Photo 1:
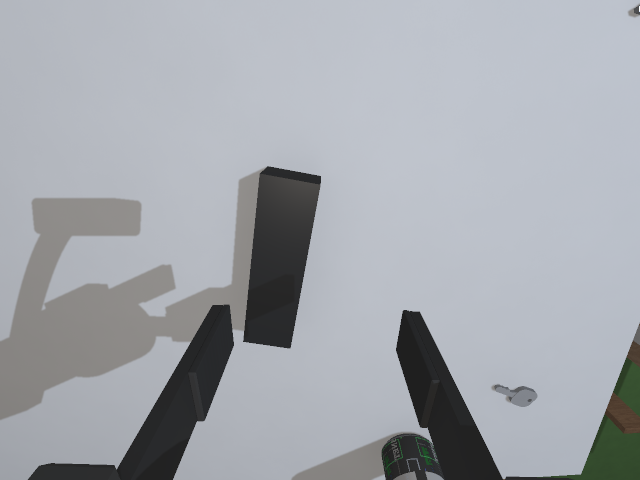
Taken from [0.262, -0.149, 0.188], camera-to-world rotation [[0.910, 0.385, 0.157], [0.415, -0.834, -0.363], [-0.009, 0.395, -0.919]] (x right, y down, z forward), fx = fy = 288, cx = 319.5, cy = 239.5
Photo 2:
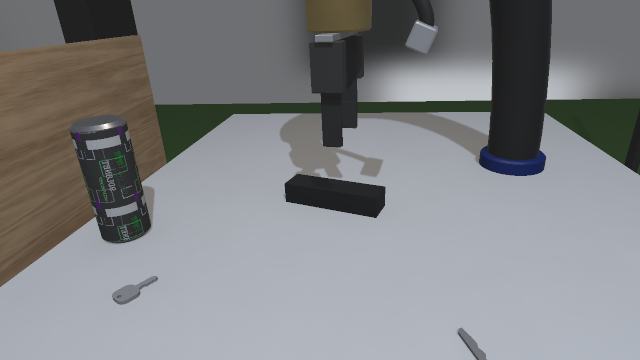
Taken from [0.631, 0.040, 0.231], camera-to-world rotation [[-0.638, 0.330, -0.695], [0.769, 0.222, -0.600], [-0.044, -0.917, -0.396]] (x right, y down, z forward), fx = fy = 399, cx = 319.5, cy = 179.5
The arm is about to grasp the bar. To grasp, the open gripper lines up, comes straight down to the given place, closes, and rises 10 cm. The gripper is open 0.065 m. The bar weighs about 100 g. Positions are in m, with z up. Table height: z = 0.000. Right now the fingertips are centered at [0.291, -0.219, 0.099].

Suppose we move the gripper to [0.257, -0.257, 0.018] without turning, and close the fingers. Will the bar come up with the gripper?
No

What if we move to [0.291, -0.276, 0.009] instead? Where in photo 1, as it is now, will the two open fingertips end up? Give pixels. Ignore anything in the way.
[243, 301] and [330, 304]

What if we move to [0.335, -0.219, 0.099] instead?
[333, 360] and [490, 365]
